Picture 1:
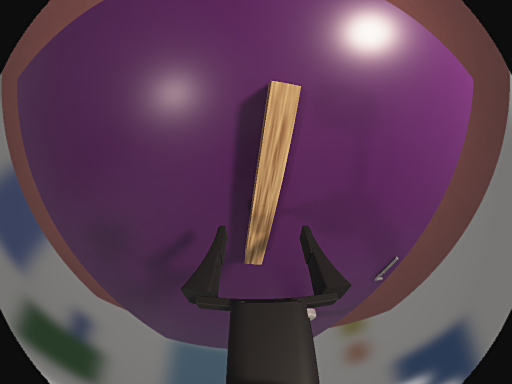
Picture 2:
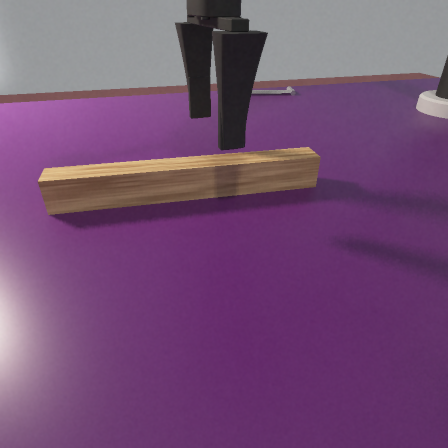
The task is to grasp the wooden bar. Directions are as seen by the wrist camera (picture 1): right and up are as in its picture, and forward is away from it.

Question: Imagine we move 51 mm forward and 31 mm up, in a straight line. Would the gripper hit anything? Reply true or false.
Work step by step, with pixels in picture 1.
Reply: Path of the gripper's tip: (264, 232) to (261, 197)
Height above the table: 50 mm to -10 mm
After 51 mm, a finger hits the table at (295, 207).
Answer: true

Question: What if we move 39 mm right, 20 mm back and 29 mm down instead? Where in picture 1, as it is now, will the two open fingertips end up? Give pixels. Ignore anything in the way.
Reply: (270, 270) and (344, 264)

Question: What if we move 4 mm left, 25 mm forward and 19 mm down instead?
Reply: (227, 243) and (290, 243)
